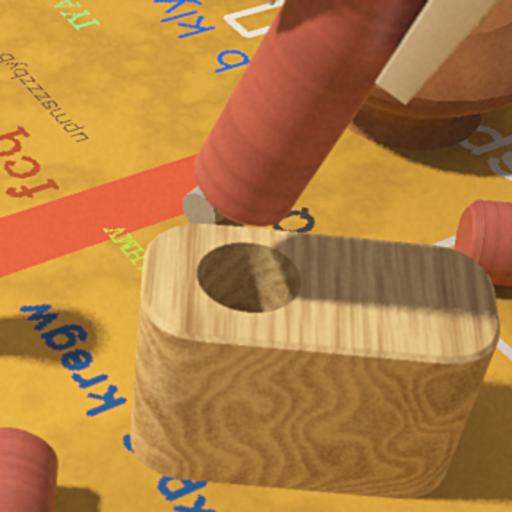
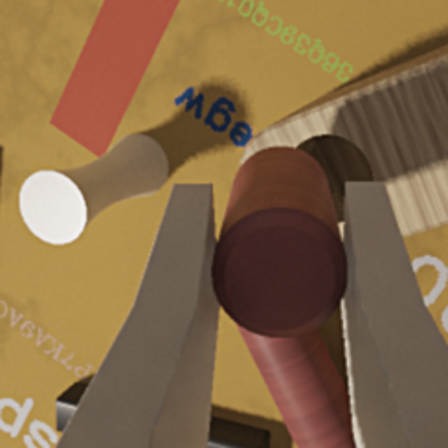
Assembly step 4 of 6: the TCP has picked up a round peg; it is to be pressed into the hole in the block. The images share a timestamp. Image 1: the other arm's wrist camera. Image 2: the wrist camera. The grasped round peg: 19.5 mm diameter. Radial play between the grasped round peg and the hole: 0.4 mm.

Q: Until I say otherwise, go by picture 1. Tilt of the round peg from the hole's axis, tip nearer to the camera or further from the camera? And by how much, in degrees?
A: 3° further

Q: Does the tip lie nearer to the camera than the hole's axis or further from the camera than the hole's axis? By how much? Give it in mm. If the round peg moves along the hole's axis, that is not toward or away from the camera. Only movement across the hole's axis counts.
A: 3.0 mm further

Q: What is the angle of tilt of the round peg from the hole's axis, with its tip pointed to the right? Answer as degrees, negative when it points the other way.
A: -19

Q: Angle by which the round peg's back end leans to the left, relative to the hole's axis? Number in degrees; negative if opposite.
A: -19

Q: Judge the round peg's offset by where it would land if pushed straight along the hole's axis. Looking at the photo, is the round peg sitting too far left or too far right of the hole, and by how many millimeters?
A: Too far left, 4.5 mm

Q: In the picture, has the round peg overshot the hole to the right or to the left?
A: It has overshot to the left.
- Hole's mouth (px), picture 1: (249, 276)
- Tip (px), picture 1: (237, 192)
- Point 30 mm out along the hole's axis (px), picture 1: (271, 141)
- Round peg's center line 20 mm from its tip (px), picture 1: (289, 109)
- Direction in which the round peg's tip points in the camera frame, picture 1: [-0.38, 0.48, 0.79]
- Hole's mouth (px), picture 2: (328, 179)
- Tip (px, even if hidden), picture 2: (280, 191)
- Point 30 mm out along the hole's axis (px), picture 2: (283, 220)
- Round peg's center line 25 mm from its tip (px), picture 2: (280, 223)
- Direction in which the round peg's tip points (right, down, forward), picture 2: [-0.03, -0.22, 0.97]
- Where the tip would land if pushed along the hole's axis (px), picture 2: (305, 171)
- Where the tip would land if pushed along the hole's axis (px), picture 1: (227, 263)

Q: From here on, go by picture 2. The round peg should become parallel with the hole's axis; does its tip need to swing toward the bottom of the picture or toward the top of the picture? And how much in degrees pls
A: 3° up

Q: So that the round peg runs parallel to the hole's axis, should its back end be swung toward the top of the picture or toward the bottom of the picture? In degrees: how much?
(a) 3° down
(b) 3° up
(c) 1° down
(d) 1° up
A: a

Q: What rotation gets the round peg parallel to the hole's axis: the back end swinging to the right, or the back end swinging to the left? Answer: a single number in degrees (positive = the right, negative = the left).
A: -19
